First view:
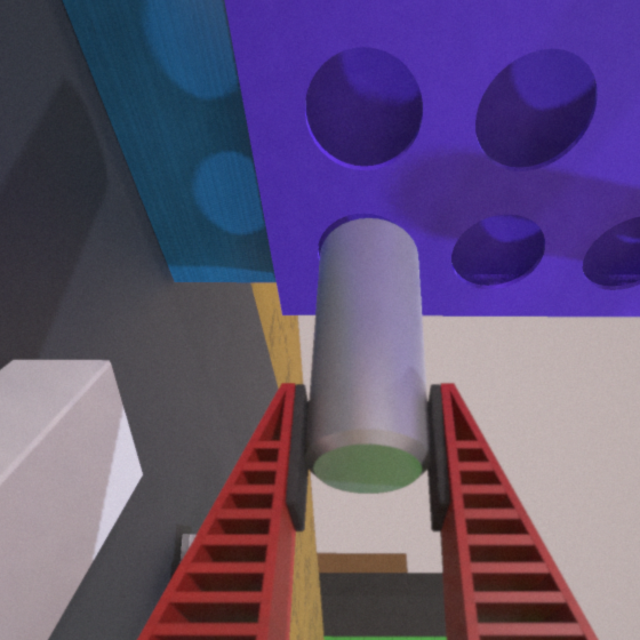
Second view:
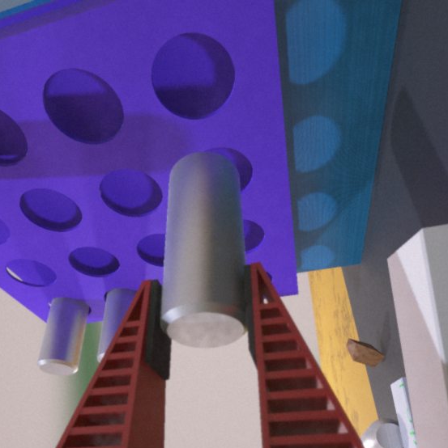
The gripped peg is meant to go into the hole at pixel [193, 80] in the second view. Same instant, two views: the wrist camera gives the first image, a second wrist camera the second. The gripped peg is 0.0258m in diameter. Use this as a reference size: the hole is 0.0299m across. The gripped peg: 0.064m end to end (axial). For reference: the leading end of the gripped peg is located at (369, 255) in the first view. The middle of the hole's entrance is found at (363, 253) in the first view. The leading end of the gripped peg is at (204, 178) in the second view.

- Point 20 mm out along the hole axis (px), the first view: (363, 298)
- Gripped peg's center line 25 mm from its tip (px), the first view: (368, 326)
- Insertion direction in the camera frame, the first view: [0.00, -0.86, 0.51]
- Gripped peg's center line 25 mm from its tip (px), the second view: (204, 228)
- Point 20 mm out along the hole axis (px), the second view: (192, 113)
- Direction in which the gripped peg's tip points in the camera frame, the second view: [-0.01, -0.86, 0.51]
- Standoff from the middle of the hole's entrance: 26 mm
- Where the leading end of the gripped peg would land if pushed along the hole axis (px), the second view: (204, 133)
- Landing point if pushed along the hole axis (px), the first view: (368, 193)
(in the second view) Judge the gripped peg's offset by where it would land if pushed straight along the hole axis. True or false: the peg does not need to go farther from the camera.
True
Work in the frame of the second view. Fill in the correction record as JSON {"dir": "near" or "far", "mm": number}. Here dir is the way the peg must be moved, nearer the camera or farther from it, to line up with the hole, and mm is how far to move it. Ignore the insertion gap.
{"dir": "near", "mm": 21}
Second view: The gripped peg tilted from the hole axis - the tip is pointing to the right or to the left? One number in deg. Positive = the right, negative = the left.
0
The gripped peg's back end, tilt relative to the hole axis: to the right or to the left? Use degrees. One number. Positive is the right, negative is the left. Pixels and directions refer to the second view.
0
